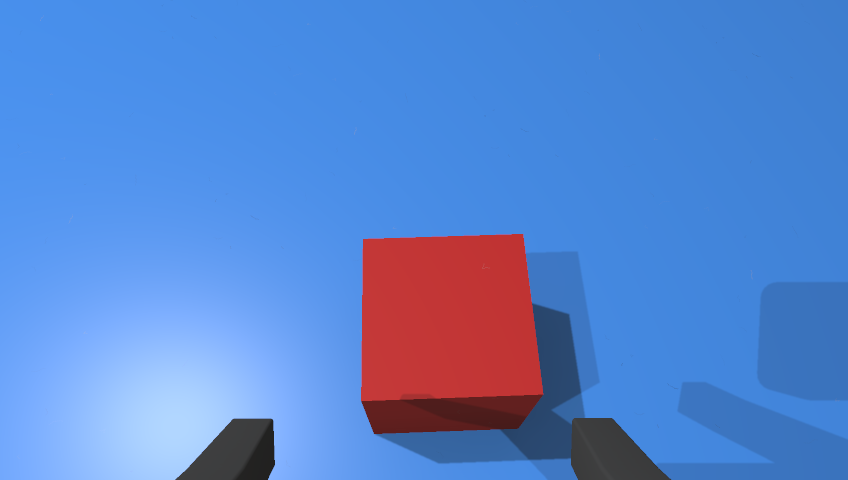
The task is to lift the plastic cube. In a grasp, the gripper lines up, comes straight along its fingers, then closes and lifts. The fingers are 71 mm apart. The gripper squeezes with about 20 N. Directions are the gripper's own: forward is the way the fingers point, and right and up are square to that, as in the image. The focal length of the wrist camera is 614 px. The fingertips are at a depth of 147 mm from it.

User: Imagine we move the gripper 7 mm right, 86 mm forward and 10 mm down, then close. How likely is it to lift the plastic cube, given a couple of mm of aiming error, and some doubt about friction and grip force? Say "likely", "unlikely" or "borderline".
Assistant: borderline
